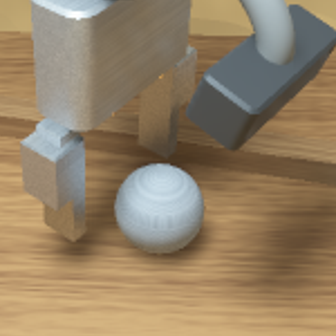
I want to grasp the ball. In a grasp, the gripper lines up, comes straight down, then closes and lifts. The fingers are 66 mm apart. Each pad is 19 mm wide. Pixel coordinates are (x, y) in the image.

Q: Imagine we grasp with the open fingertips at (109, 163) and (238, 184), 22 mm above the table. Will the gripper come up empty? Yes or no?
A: Yes
